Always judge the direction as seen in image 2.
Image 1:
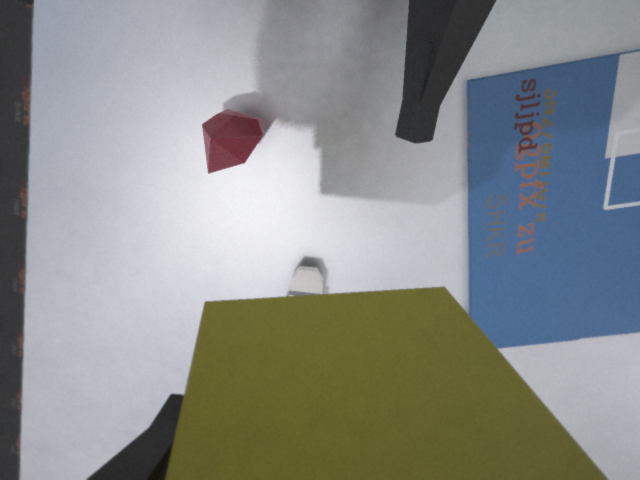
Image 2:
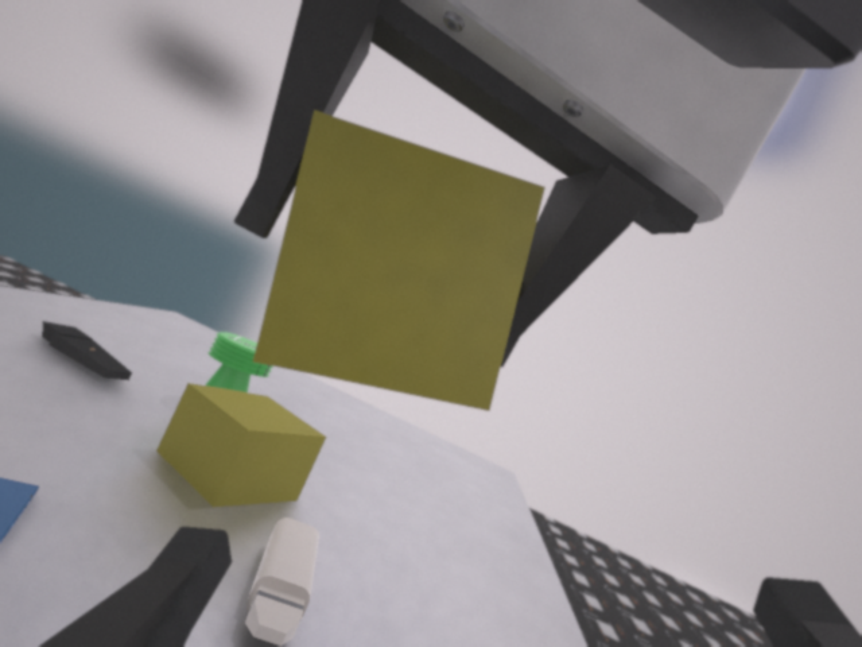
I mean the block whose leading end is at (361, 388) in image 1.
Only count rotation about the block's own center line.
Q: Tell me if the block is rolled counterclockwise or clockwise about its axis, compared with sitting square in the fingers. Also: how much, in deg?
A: 14° counterclockwise

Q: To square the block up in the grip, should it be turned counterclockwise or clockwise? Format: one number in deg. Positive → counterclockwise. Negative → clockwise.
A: -14
